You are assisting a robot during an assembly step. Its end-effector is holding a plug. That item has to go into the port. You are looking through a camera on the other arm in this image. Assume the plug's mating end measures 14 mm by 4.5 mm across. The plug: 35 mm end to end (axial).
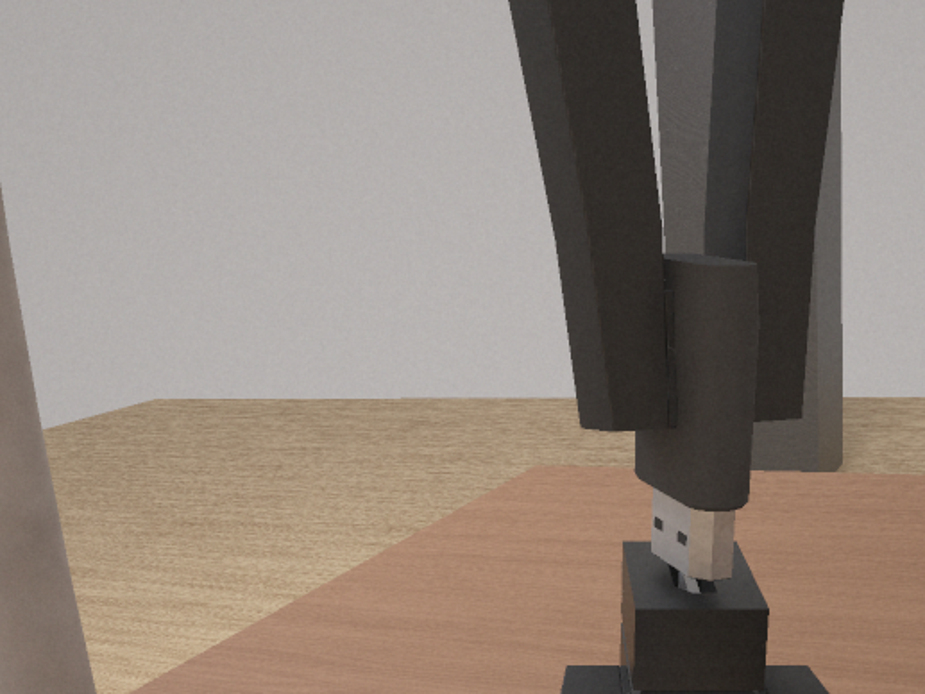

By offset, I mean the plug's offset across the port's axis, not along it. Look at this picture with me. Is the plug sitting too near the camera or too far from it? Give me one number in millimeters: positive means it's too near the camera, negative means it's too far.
+1.6 mm
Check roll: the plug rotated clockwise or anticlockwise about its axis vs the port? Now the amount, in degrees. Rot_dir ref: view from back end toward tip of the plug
anticlockwise, 21°
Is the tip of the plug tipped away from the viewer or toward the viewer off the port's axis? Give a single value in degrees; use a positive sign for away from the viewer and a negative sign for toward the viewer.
0
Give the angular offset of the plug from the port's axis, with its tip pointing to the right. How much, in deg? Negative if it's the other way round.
0
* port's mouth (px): [690, 572]
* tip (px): [685, 563]
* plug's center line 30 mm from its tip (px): [696, 305]
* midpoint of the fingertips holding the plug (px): [689, 423]
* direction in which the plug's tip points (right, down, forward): [0.00, 0.94, 0.34]
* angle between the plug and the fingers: 10°
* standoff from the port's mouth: 1.7 mm
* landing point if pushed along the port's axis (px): [685, 576]
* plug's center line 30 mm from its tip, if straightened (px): [696, 305]
